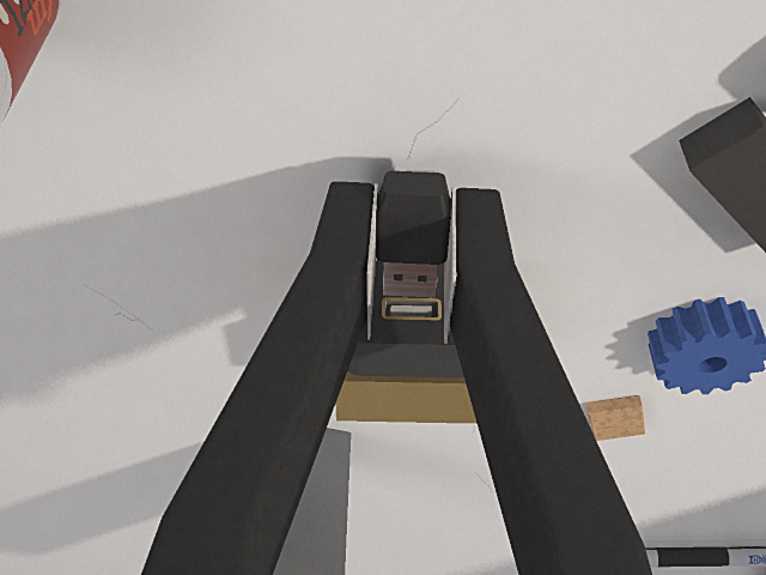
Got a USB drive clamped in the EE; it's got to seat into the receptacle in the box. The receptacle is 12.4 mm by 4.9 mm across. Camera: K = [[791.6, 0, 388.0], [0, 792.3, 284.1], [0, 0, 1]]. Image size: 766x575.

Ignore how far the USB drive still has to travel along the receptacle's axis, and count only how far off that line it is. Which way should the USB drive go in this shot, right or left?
It should go right.
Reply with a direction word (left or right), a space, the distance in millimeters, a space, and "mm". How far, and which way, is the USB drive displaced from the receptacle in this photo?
left 0.8 mm
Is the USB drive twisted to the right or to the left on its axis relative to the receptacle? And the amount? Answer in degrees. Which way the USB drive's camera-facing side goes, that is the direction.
left, 2°
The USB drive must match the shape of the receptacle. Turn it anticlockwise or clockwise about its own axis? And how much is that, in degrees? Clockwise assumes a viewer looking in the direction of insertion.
anticlockwise, 2°
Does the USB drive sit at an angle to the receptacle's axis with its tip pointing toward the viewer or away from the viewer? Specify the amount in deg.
toward, 8°
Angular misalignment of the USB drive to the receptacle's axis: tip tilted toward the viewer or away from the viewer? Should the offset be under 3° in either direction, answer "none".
toward
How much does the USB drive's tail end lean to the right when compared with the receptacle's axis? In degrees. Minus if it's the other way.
-1
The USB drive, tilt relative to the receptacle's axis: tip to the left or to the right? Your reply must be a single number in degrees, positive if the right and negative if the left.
+1
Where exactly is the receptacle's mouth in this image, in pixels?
[411, 308]
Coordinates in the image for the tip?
[409, 290]
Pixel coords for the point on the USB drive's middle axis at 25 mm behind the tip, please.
[414, 200]
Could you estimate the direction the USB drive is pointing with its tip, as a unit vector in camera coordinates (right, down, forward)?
[-0.02, 0.75, 0.66]
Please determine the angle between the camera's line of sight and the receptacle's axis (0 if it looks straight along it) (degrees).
39°
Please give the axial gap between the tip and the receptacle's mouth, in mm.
7.2 mm
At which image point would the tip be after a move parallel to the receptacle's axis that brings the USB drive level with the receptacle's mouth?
[408, 310]
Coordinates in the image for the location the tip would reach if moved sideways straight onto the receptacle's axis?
[413, 288]
